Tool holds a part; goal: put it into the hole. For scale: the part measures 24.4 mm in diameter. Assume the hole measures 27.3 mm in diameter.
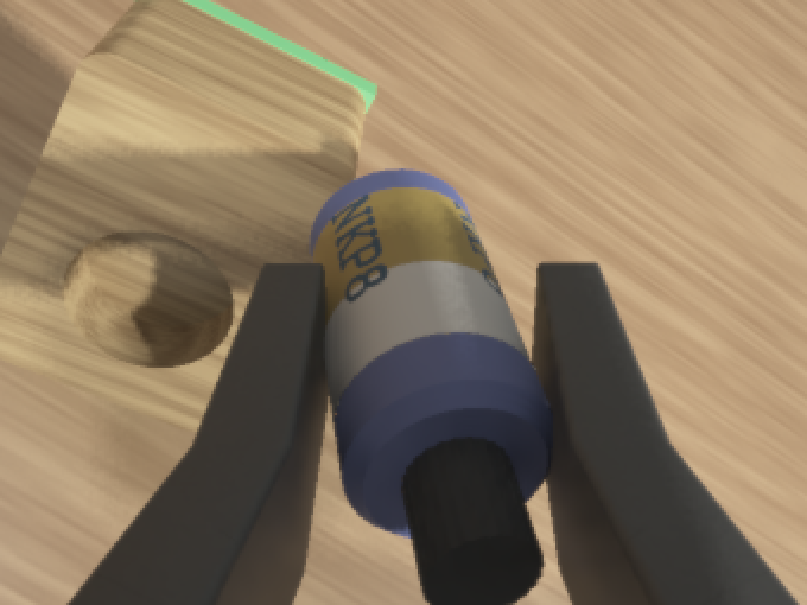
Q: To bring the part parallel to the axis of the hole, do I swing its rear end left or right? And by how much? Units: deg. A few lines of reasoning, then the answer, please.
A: Leading end at (389, 231)
50 mm back along its center line: (464, 505)
If it were straight, that would be at (370, 498)
The difference has a component of 93.4 px right
At about 9.52 px/mm, that's 93.4 / 9.52 = 9.8 mm
Its rear end leans asin(9.8 / 50) = 11° that way, so its leading end points left
Answer: 11° left
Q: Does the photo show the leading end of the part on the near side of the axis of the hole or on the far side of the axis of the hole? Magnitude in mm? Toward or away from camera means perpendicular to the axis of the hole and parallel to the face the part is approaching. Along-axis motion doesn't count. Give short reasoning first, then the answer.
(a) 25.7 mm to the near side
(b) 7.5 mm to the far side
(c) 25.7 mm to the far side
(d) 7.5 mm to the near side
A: Leading end at (389, 231), hole at (148, 302)
Gap along the axis ≈ 2.1 mm
Pushed straight in, it lands at (390, 223)
Its miss has a component of 134.6 px to the near side
Scale that way ≈ 5.23 px/mm
Offset = 134.6 / 5.23 = 25.7 mm
Answer: a
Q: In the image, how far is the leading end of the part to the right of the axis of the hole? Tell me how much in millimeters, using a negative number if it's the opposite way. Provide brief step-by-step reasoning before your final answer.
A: Leading end at (389, 231), hole at (148, 302)
Gap along the axis ≈ 2.1 mm
Pushed straight in, it lands at (390, 223)
Its miss has a component of 211.5 px right
Scale that way ≈ 6.44 px/mm
Offset = 211.5 / 6.44 = 32.8 mm
Answer: 32.8
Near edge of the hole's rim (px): (163, 234)
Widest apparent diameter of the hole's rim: 174 px
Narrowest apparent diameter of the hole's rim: 133 px
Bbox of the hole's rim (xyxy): [63, 231, 234, 367]
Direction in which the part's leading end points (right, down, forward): [-0.19, -0.49, 0.85]
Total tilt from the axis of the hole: 11°
